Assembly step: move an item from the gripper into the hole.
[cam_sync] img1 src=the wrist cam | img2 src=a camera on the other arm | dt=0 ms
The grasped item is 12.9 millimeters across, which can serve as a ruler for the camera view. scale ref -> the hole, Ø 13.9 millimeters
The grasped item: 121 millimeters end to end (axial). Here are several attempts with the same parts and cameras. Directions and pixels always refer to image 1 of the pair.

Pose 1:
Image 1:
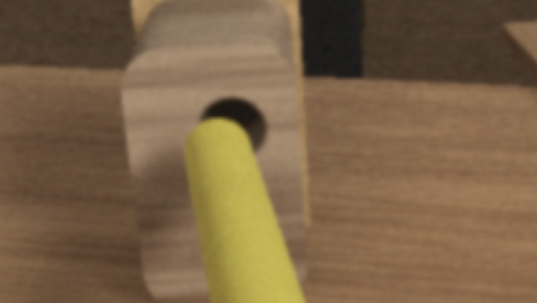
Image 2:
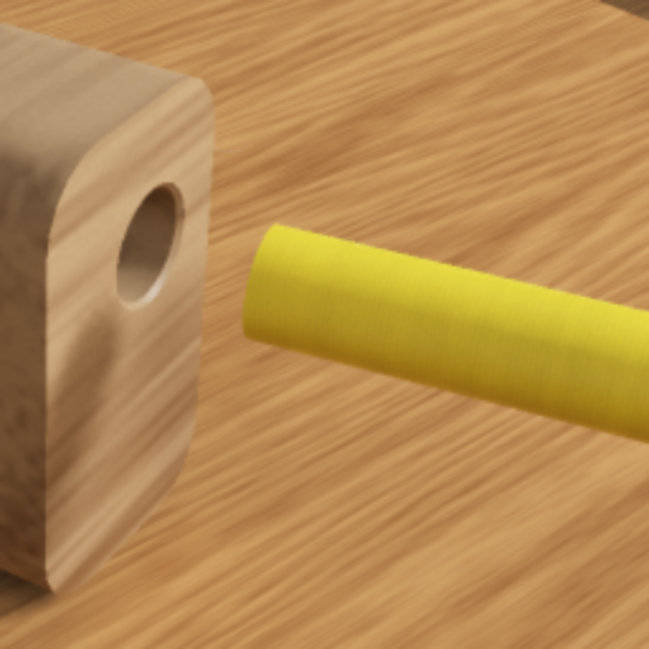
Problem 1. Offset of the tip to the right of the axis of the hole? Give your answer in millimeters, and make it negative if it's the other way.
-3
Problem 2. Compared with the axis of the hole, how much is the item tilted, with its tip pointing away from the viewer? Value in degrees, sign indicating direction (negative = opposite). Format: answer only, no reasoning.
2
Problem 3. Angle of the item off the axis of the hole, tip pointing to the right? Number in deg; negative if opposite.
-7
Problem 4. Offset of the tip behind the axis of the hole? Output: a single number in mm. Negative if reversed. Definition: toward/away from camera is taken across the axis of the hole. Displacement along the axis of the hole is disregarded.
-1
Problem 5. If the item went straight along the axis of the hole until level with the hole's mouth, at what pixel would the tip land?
(220, 123)
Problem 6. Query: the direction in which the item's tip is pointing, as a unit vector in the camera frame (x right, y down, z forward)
[-0.19, -0.39, 0.90]

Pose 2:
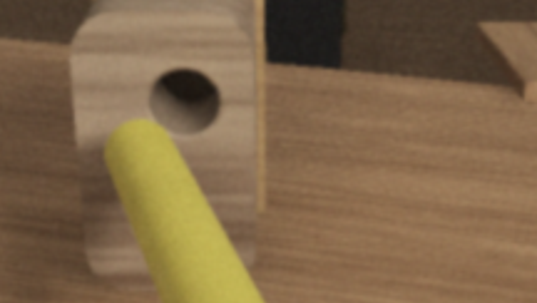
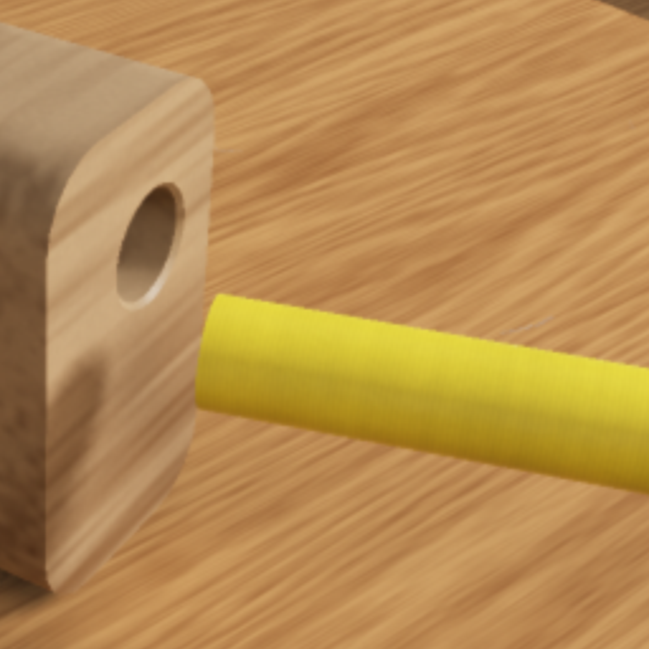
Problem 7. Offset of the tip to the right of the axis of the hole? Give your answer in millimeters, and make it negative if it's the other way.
-6
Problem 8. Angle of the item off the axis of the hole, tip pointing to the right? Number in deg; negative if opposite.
-15
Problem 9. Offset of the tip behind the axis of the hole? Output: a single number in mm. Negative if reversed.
7
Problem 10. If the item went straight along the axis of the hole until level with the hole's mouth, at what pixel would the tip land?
(145, 129)
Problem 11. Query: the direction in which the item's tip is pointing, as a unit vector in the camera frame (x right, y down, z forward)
[-0.32, -0.38, 0.87]
